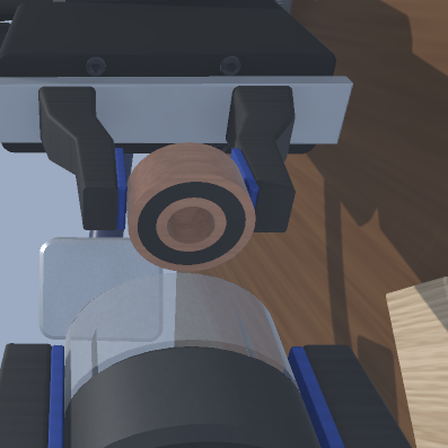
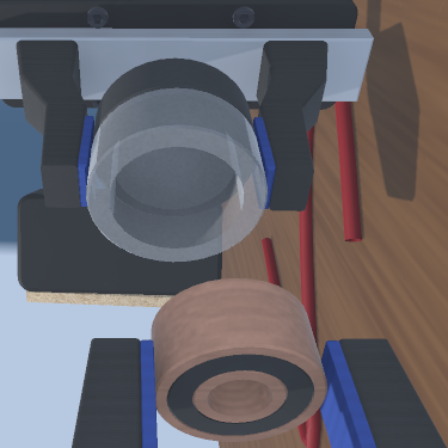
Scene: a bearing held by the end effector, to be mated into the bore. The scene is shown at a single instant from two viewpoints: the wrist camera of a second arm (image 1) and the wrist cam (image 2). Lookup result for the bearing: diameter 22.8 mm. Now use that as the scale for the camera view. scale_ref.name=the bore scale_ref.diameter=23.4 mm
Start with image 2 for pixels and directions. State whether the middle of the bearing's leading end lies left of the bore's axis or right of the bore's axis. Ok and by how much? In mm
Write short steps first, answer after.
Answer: Leading end at (228, 331), bore at (176, 201)
Gap along the axis ≈ 24.1 mm
Pushed straight in, it lands at (215, 218)
Its miss has a component of 37.3 px right
Scale that way ≈ 5.72 px/mm
Offset = 37.3 / 5.72 = 6.5 mm
Answer: right, 6.5 mm

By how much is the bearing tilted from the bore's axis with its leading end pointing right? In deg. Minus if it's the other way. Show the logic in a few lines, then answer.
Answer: Leading end at (228, 331)
10 mm back along its center line: (239, 392)
If it were straight, that would be at (236, 393)
The difference has a component of 2.5 px right
At about 7.6 px/mm, that's 2.5 / 7.6 = 0.3 mm
Its rear end leans asin(0.3 / 10) = 2° that way, so its leading end points left
Answer: -2

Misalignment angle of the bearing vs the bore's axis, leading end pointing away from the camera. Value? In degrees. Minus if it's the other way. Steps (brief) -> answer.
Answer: If it were straight, the bearing would be seen about 53° from end-on
It's seen about 53° from end-on
Its rear end leans 53 - 53 = 0°
Answer: 0

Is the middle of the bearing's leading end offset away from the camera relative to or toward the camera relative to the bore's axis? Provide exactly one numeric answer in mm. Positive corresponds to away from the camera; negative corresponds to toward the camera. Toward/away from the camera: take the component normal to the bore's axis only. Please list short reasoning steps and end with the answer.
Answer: Leading end at (228, 331), bore at (176, 201)
Gap along the axis ≈ 24.1 mm
Pushed straight in, it lands at (215, 218)
Its miss has a component of 20.8 px away from the camera
Scale that way ≈ 4.22 px/mm
Offset = 20.8 / 4.22 = 4.9 mm
Answer: 4.9
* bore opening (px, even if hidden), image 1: (168, 346)
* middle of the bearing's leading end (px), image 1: (190, 225)
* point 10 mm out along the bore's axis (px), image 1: (159, 298)
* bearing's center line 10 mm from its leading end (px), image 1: (183, 193)
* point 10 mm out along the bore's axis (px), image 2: (178, 241)
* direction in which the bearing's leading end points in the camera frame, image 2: [0.01, -0.61, 0.79]
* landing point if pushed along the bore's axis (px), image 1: (219, 328)

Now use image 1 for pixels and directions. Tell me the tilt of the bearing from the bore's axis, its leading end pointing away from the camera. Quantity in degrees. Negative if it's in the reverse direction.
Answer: -1
